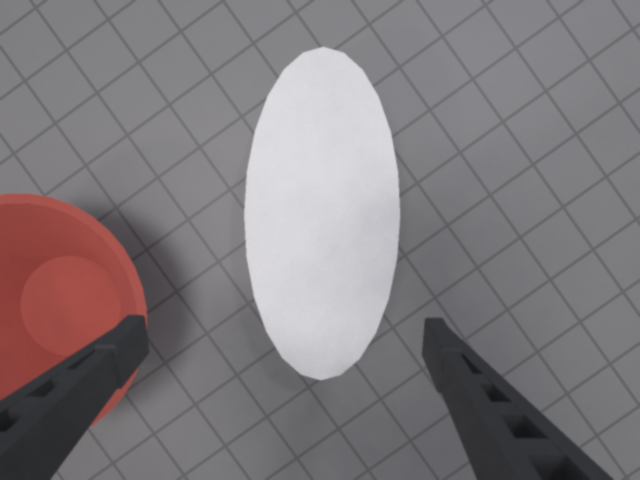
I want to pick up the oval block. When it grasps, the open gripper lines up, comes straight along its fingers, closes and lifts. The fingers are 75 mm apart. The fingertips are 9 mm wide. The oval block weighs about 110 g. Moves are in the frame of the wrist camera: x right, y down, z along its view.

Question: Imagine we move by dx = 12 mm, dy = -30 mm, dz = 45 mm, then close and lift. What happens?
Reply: It's held firmly, and lifts cleanly.
